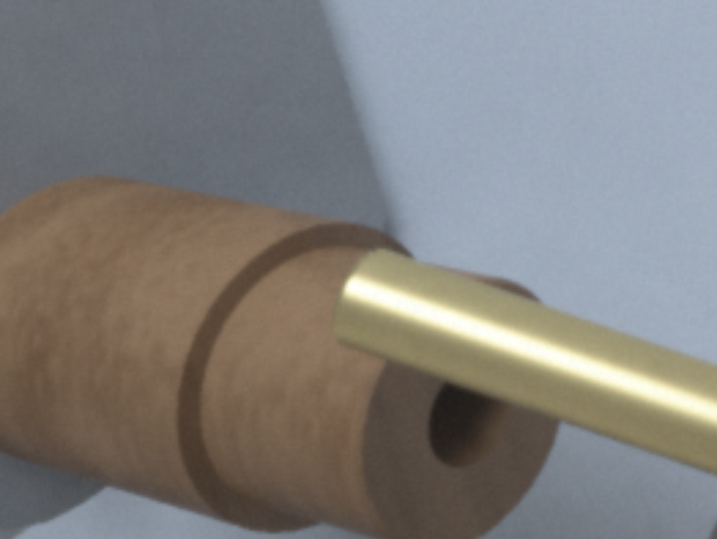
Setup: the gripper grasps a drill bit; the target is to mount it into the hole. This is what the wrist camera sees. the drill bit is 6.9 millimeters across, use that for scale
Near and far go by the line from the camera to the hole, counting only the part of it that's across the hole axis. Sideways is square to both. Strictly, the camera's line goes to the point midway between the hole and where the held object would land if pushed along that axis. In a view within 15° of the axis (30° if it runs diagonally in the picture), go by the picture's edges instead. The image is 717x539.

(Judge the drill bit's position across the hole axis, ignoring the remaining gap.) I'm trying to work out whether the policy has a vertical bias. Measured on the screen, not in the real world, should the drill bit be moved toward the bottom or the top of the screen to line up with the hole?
Bottom

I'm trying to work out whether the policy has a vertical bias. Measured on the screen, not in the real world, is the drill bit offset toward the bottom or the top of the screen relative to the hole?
Top

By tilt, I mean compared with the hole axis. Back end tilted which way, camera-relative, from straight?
Away from the camera.

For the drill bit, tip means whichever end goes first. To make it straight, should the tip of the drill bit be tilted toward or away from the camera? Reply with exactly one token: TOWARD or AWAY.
AWAY

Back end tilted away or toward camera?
away

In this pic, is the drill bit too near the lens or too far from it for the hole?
Too near

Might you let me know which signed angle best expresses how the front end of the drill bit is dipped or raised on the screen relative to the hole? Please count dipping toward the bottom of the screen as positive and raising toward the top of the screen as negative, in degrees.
-6°
